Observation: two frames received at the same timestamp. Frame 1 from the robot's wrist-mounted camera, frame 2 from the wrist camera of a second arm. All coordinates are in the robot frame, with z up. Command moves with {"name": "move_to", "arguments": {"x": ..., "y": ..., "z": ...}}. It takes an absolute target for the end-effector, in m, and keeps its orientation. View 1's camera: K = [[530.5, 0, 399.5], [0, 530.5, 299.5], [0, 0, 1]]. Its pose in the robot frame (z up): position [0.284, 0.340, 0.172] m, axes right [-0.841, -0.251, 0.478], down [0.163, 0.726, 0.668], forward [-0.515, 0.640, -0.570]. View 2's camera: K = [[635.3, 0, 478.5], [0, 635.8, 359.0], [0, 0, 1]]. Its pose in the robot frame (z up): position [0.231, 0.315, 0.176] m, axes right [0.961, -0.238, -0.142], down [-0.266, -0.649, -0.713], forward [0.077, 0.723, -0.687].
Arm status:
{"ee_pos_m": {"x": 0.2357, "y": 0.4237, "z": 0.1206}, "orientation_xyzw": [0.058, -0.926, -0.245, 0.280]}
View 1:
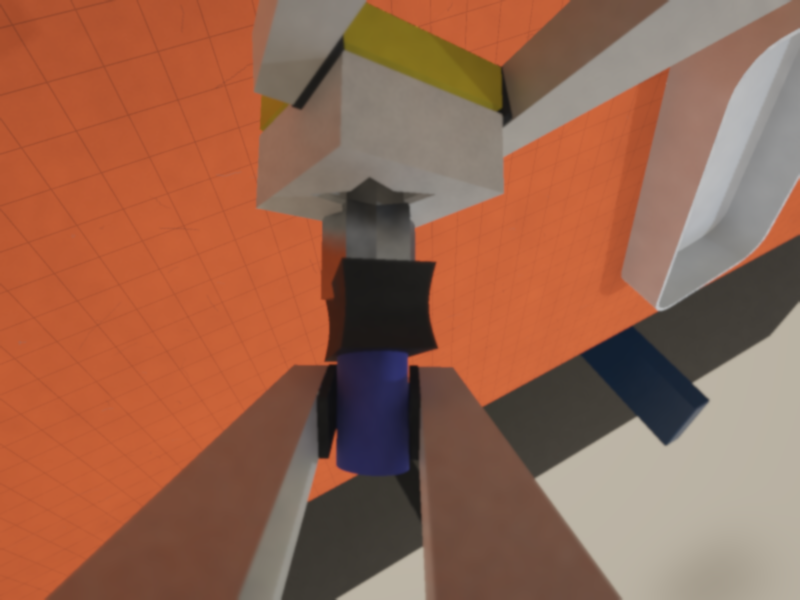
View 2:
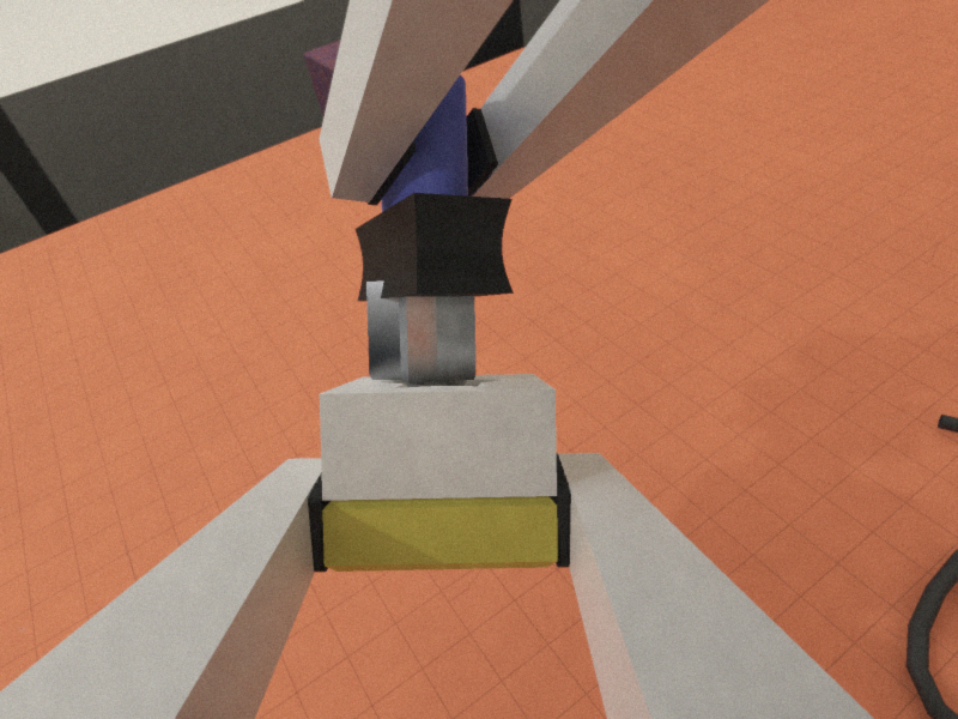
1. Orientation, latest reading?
[0.058, -0.926, -0.245, 0.280]

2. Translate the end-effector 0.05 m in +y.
{"name": "move_to", "arguments": {"x": 0.2357, "y": 0.4737, "z": 0.1206}}
